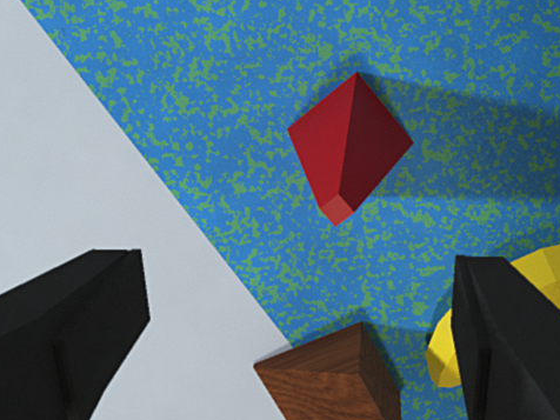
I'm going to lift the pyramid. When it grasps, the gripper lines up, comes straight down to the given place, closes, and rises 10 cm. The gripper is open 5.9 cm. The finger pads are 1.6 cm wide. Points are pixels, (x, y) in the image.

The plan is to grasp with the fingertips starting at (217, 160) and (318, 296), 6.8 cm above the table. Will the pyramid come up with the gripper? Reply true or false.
false
